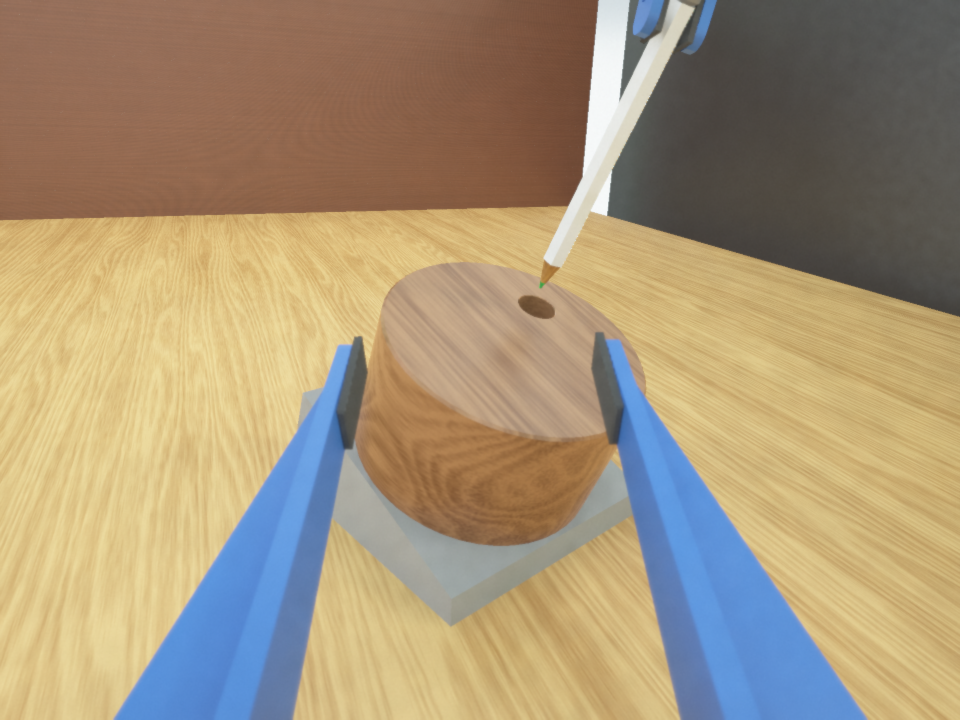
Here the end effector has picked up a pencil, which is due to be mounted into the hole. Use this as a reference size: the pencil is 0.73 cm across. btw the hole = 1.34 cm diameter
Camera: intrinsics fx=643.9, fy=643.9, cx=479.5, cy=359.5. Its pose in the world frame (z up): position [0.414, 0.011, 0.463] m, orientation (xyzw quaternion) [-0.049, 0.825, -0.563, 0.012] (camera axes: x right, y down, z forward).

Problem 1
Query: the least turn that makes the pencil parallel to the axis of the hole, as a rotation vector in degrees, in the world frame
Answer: [2, 4, 0]

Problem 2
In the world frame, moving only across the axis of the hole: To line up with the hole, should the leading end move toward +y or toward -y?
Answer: -y

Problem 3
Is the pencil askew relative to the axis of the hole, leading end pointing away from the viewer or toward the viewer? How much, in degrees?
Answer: away, 2 degrees

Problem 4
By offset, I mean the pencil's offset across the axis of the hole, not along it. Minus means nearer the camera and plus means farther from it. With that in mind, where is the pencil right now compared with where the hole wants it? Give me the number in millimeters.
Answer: -4 mm

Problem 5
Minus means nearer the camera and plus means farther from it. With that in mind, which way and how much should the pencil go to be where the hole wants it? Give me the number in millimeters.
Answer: +4 mm

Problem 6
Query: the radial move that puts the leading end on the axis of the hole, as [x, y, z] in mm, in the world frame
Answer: [-2.1, -4.0, 0.5]

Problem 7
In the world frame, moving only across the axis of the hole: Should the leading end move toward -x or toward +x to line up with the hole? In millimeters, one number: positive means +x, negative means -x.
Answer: -2

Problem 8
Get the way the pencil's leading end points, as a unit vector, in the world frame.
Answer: [0.33, -0.29, -0.90]

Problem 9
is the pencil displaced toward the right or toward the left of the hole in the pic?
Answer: toward the left

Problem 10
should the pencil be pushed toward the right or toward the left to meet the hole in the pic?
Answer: toward the right

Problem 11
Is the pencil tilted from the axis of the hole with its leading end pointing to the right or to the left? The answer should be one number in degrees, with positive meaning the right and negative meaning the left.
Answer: -4

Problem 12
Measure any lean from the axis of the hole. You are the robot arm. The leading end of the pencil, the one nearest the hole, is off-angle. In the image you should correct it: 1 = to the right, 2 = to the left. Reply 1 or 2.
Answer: 1
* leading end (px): (540, 288)
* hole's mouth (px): (537, 306)
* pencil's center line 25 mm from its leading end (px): (572, 224)
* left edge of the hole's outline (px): (519, 299)
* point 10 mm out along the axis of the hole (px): (547, 282)
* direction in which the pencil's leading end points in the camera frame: [-0.33, 0.71, 0.62]
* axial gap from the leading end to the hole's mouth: 9 mm
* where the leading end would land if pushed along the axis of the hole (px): (530, 311)
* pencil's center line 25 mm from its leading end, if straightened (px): (567, 221)
